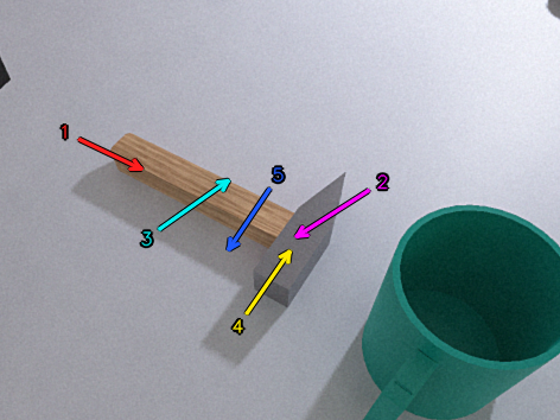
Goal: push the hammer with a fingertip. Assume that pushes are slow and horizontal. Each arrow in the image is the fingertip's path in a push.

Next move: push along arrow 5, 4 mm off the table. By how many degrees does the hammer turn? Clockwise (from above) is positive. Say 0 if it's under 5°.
-51
